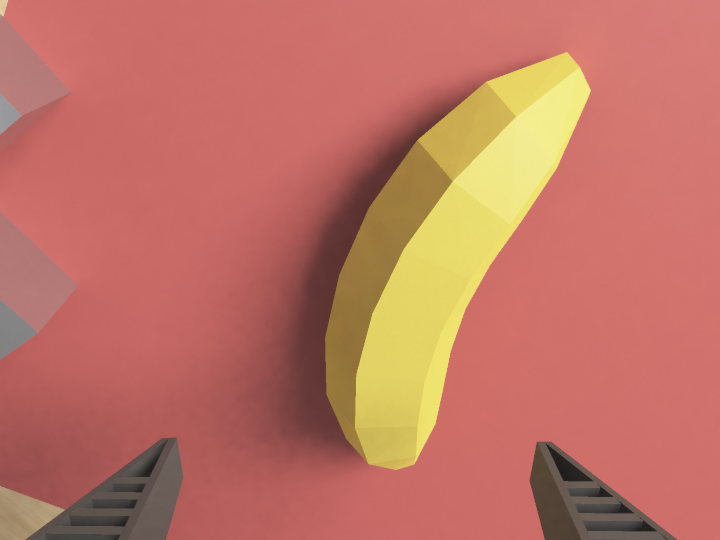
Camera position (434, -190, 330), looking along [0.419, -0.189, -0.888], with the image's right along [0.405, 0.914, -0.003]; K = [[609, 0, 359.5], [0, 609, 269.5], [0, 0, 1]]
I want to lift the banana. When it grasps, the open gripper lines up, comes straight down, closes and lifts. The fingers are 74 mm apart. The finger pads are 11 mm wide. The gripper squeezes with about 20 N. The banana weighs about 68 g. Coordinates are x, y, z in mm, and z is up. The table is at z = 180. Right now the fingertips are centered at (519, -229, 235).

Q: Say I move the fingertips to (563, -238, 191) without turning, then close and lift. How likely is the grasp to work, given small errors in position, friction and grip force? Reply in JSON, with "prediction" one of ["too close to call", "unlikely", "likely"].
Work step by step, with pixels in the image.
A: Open fingertips: (265, 460) and (507, 462)
Their height above the table: 11 mm
Way in: clear.
The fingers overlap it by 7 mm from their tips.
They meet a corner or a slope.
That's too steep for friction to hold.
Answer: {"prediction": "unlikely"}

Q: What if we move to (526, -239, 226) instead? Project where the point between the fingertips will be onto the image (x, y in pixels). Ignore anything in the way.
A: (327, 465)

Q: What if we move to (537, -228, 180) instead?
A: (384, 365)
